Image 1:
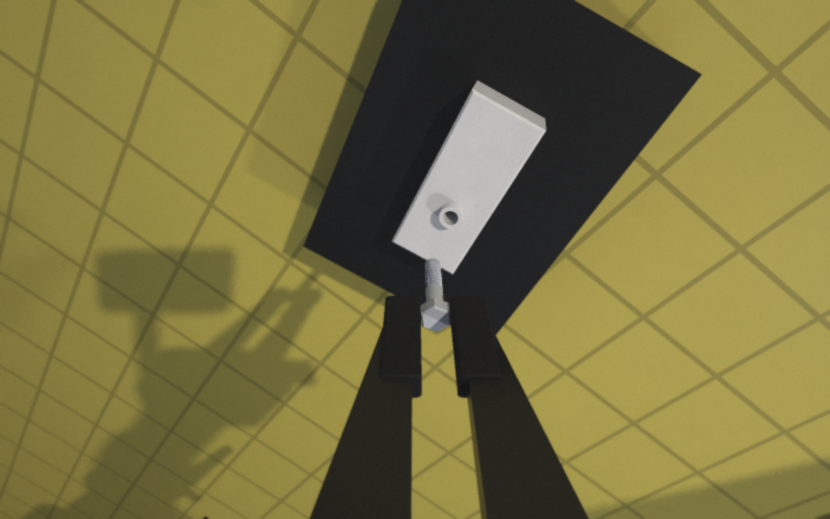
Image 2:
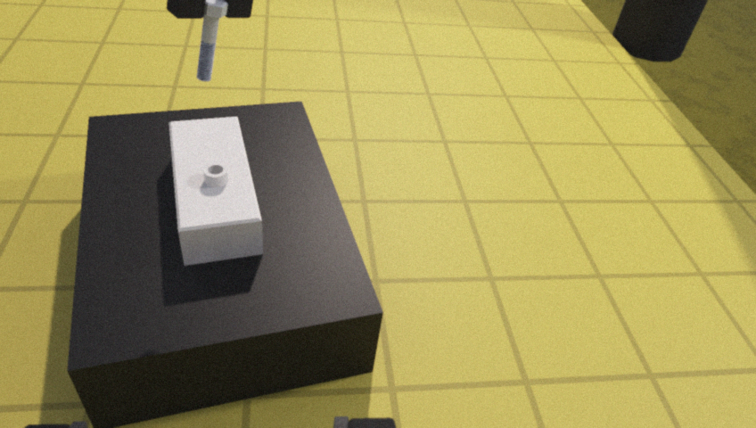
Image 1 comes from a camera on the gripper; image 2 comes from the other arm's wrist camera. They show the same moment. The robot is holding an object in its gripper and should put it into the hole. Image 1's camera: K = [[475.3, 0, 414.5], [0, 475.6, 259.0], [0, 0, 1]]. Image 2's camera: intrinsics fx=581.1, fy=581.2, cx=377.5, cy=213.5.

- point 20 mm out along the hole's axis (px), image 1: [442, 241]
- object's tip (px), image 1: [432, 264]
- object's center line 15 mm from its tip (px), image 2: [209, 37]
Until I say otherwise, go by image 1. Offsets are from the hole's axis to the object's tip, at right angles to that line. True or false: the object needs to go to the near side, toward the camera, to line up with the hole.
False
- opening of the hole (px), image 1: [450, 218]
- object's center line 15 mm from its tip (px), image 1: [434, 292]
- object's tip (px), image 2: [203, 78]
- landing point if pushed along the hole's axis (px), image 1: [450, 214]
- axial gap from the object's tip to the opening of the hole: 39 mm
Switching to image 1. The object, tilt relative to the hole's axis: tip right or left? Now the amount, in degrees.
12° left
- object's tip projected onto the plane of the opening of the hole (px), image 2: [213, 167]
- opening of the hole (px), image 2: [215, 169]
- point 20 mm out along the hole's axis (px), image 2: [210, 126]
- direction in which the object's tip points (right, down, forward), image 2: [-0.28, 0.78, 0.56]
